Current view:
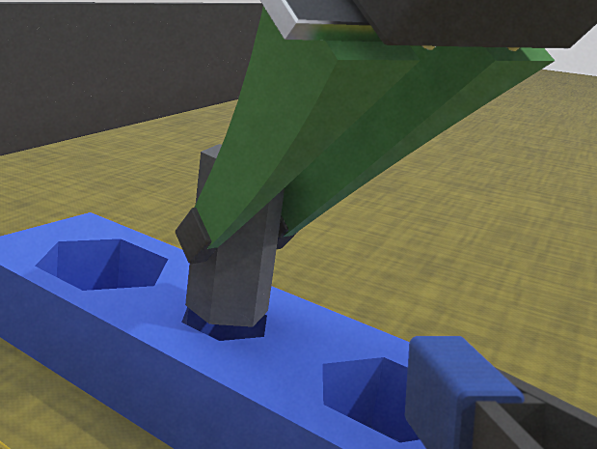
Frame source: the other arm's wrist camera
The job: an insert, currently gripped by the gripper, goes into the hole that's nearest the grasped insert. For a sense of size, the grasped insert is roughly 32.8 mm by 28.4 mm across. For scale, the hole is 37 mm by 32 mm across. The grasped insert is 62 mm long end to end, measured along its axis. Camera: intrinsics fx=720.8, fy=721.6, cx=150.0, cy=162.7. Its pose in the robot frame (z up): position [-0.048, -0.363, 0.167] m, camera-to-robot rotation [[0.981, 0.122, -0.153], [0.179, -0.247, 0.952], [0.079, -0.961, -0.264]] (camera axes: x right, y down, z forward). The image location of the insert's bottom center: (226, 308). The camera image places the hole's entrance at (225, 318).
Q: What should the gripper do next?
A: Turn the insert 17° anticlockwise, as seen from its rear end. Then slide it straight in.

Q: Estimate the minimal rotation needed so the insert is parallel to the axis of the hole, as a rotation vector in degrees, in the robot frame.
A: [0, 0, 0]

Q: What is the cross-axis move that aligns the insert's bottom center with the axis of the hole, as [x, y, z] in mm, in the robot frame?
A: [-0.1, 0.3, 0.0]

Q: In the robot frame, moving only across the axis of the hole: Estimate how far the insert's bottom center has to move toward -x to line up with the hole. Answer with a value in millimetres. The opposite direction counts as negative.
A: 0.1

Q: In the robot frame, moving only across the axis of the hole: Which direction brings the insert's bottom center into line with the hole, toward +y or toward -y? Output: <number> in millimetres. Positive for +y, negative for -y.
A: 0.3
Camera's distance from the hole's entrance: 29.3 cm
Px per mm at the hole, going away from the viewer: 1.2
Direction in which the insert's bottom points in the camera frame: [-0.08, 0.96, 0.26]
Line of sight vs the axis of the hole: 63°
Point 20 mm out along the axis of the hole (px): (230, 272)

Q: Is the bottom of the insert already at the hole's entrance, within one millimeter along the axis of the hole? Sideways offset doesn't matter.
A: No
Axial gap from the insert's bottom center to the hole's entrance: 4.9 mm
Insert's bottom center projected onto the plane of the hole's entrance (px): (225, 319)
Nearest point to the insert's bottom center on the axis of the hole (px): (226, 307)
